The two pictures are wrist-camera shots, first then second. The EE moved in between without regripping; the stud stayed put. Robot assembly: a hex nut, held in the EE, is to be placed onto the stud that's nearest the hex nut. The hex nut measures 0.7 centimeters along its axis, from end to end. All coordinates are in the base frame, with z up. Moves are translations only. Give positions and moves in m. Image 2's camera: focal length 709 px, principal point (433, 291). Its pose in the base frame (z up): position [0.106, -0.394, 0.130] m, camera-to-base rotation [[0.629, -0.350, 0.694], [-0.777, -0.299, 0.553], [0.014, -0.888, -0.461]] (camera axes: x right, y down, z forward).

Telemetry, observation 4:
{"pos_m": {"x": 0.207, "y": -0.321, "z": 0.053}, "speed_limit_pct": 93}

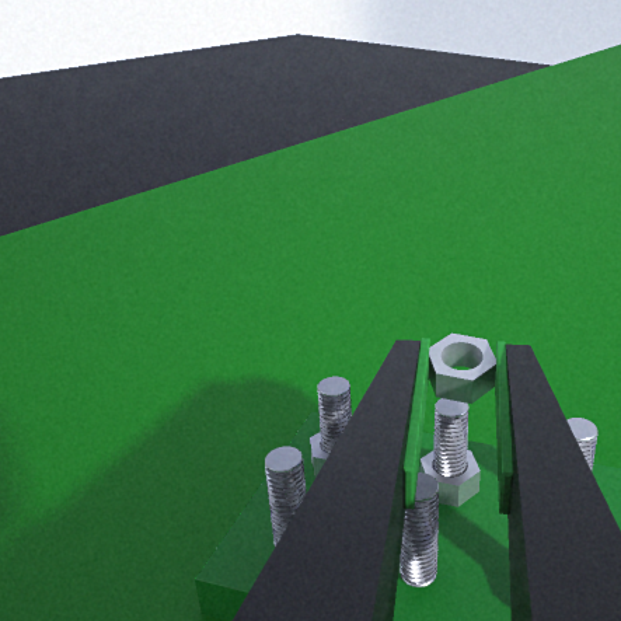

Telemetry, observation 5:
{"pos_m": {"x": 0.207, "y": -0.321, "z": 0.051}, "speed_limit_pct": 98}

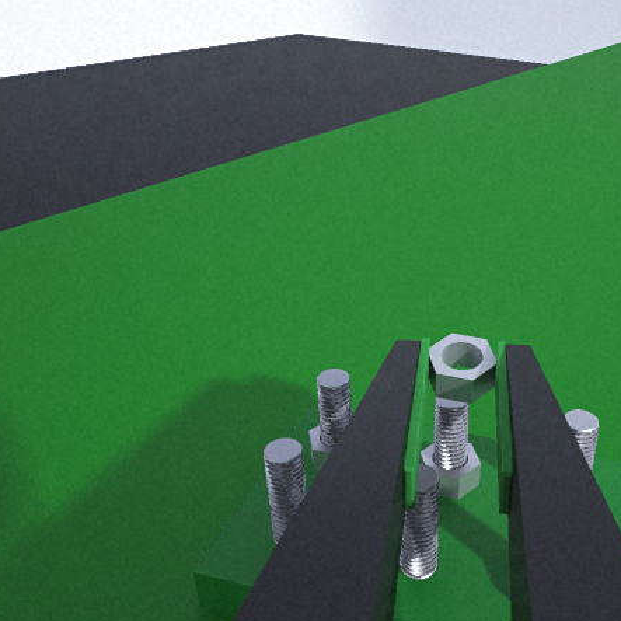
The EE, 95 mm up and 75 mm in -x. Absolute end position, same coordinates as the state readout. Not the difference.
{"x": 0.132, "y": -0.321, "z": 0.146}
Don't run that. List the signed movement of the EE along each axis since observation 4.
{"x": 0.000, "y": 0.000, "z": -0.002}
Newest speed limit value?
98%
